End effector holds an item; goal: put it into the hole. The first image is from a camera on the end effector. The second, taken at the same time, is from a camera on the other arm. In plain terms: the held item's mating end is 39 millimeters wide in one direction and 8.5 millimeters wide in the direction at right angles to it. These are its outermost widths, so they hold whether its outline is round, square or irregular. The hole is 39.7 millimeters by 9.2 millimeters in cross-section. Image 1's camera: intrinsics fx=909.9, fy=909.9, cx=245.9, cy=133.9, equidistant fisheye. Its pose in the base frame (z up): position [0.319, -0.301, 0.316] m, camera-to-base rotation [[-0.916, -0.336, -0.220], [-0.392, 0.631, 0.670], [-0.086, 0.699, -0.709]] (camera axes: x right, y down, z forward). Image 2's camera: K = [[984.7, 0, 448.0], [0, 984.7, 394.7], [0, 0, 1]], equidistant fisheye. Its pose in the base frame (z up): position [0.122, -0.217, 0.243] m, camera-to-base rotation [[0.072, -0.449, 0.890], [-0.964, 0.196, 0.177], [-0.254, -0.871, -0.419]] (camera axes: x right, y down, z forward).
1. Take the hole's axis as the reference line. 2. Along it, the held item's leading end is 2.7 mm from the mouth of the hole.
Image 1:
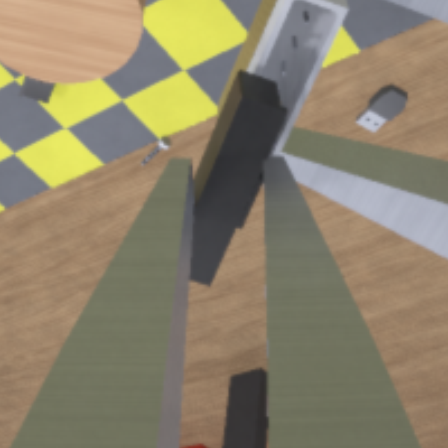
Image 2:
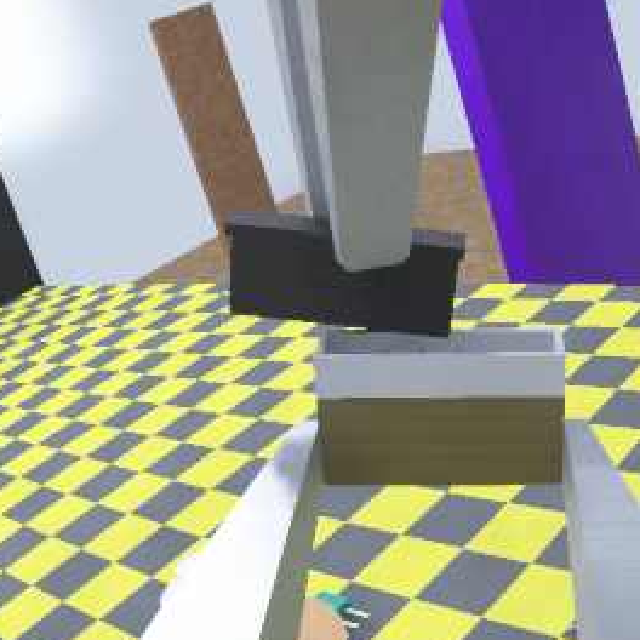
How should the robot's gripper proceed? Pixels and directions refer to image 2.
Tilt the item's rear end 7.7° to the left, pivoting on its leading end. Move the item 17 mm to the right and 7 mm nearer to the camera. Then slide it straight in.
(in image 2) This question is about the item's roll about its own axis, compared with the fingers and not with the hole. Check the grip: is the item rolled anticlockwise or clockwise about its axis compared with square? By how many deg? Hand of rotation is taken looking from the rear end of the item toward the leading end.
clockwise, 22.9°
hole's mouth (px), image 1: [278, 89]
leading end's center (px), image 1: [223, 158]
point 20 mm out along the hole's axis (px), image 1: [281, 143]
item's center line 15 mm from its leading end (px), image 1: [225, 192]
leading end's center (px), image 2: [340, 317]
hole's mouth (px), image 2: [439, 341]
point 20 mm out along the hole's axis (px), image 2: [436, 230]
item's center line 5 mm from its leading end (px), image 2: [342, 291]
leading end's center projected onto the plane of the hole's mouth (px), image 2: [341, 331]
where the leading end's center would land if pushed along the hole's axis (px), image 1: [223, 150]
